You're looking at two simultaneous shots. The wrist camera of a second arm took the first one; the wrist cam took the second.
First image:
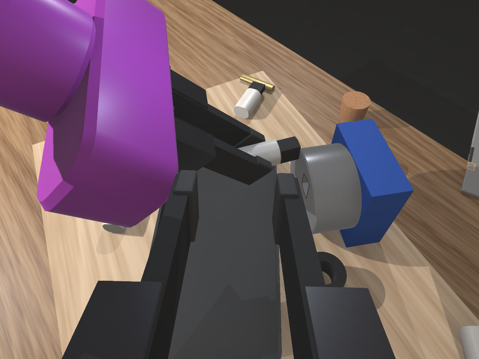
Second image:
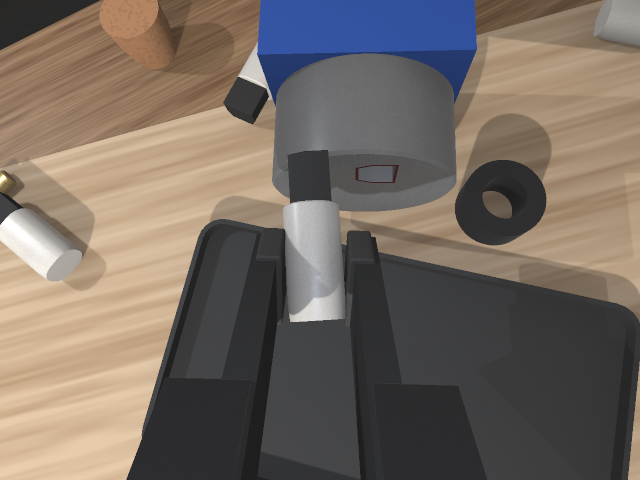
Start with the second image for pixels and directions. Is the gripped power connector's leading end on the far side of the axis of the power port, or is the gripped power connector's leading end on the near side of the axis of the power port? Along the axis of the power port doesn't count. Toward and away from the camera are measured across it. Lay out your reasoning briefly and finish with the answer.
The second image: tip at x=307, y=159, power port at x=376, y=174
The first image: tip at x=297, y=146, power port at x=305, y=185
Let g be the gap along the axis, d the offset away from the second image's camera, and s the offset to the right in the second image
s ≈ -24.6 mm
In the second image it looks -5.2 mm out along the axis: 0.94 g + 0.34 d + 0.03 s = -5.2
In the first image it looks -32.1 mm across the axis (down is positive): 0.53 d + 0.85 s = -32.1
Solving: g = 2.9 mm, d = -21.1 mm
So: Near side
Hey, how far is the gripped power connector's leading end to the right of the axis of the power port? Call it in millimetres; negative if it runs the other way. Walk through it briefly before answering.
Tip at x=307, y=159, power port at x=376, y=174
Gap along the axis ≈ 2.9 mm
Pushed straight in, it lands at x=308, y=151
Its miss has a component of 68.2 px left
Scale that way ≈ 2.77 px/mm
Offset = 68.2 / 2.77 = 24.6 mm
So: -24.6
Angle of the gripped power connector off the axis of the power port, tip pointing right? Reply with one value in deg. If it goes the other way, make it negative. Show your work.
Tip at x=307, y=159
50 mm back along its center line: x=317, y=308
If it were straight, that would be at x=302, y=308
The difference has a component of 14.0 px right
At about 3.13 px/mm, that's 14.0 / 3.13 = 4.5 mm
Its rear end leans asin(4.5 / 50) = 5° that way, so its tip points left
So: -5
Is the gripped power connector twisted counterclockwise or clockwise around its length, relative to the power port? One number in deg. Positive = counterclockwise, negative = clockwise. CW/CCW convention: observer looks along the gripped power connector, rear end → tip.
-5
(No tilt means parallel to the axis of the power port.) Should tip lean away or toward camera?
away
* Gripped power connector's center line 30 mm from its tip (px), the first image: x=262, y=155
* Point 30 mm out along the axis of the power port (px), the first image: x=269, y=190
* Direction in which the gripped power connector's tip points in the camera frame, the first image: [0.97, -0.25, 0.08]
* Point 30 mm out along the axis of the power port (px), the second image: x=375, y=251
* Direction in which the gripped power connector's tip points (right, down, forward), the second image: [-0.06, -0.98, 0.16]
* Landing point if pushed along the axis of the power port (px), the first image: x=300, y=146
